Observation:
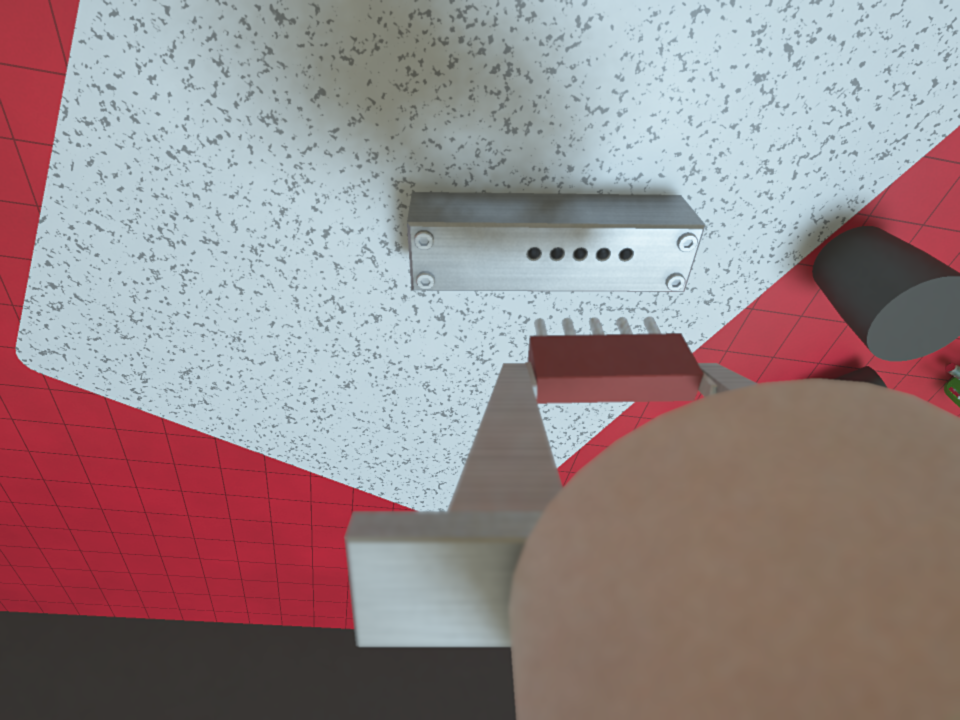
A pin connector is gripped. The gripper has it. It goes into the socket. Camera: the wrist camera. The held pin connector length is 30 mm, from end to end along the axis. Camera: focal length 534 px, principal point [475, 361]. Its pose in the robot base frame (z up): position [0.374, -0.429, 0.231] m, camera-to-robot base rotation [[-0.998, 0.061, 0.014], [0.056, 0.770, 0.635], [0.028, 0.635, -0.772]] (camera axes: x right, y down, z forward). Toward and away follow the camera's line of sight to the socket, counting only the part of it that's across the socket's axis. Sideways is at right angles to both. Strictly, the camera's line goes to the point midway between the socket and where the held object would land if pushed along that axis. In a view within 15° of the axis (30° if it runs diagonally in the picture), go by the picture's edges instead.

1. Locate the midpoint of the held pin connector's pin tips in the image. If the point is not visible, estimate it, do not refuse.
[594, 321]
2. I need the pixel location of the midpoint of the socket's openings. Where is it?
[580, 254]
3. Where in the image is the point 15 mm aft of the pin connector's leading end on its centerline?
[605, 353]
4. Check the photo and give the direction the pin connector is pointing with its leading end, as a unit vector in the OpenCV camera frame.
[-0.03, -0.63, 0.77]
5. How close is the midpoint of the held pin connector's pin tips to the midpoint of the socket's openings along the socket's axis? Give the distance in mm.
38.1 mm
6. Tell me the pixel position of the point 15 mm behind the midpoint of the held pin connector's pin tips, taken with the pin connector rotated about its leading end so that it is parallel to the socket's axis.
[605, 353]
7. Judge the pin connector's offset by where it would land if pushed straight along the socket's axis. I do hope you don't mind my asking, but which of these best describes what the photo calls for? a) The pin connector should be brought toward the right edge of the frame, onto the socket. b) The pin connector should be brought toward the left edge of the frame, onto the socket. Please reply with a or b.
a
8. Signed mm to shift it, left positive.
-3.0 mm
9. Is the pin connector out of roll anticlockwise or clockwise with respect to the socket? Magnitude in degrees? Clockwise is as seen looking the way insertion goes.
1.3 degrees anticlockwise
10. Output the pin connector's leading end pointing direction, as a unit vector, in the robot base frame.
[0.00, 0.00, -1.00]
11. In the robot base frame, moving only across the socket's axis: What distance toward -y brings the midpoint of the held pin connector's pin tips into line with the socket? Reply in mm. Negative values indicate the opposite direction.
1.3
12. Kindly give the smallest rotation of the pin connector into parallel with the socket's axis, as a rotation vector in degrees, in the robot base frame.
[0, 0, 0]
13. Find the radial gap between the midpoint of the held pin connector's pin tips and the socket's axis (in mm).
3.0
